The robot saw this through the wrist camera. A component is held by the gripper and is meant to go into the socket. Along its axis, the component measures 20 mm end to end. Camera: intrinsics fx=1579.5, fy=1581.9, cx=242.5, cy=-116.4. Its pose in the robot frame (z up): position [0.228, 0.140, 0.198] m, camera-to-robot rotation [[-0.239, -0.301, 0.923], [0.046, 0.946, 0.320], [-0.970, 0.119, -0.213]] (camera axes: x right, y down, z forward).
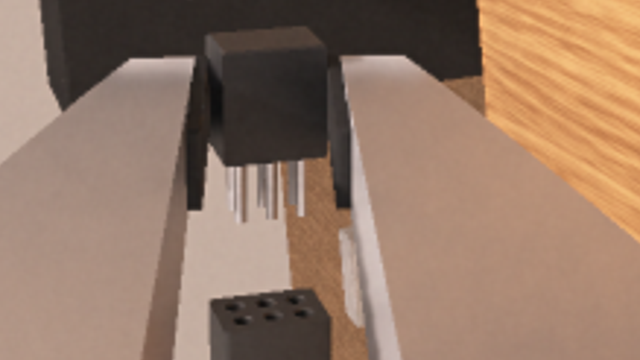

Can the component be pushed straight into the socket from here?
Yes. It's lined up and straight, so push it straight in.
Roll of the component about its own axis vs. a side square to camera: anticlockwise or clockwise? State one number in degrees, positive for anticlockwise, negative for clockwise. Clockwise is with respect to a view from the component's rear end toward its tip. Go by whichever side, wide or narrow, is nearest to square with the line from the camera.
14
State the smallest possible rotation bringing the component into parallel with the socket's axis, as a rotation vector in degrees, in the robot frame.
[0, 0, 0]
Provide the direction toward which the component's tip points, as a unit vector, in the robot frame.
[-0.13, 0.99, 0.07]
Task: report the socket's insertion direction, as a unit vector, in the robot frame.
[-0.14, 0.99, 0.06]
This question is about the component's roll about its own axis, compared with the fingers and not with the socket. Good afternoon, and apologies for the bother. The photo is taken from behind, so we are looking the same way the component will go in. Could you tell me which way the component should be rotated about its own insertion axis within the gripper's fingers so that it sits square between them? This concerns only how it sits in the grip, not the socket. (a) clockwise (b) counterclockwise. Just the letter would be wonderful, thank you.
a
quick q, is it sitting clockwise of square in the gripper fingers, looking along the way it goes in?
no
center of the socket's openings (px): [269, 309]
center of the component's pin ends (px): [267, 211]
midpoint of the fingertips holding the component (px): [267, 89]
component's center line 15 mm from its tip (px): [266, 81]
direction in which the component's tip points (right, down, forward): [0.01, 0.98, 0.18]
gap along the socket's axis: 11.5 mm
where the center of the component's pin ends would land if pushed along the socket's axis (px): [269, 309]
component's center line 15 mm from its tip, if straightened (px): [265, 80]
